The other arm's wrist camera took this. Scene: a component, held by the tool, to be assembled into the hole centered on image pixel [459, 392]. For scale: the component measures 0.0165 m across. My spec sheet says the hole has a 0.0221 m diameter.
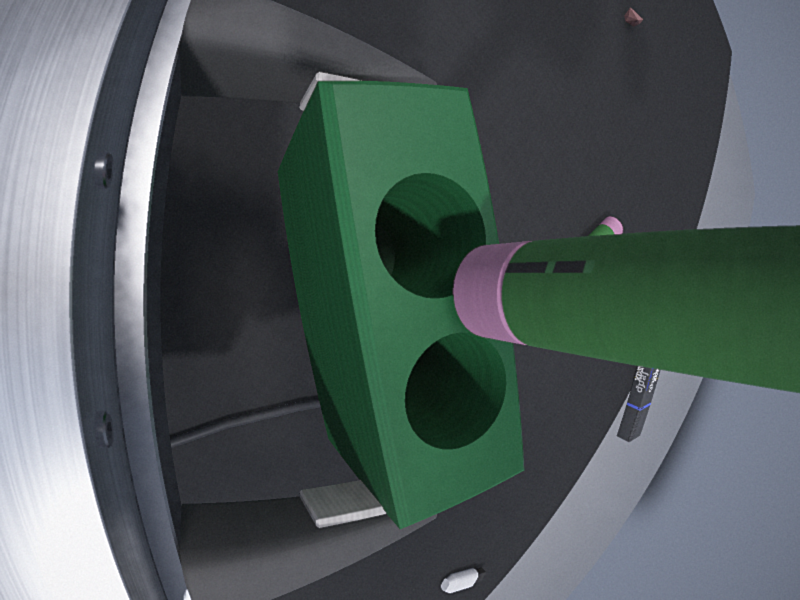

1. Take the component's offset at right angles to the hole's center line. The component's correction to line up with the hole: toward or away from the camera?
Toward

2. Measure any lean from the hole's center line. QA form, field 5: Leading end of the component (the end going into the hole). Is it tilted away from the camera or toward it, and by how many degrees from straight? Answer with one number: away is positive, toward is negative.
-4°

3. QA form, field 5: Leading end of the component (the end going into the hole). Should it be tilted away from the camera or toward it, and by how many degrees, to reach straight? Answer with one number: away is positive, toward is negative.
4°

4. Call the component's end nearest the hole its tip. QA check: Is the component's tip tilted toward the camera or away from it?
The tip is tilted 4° toward the camera.

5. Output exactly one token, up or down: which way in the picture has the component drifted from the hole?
up

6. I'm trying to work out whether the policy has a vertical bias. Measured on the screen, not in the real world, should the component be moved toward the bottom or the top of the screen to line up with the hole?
Bottom
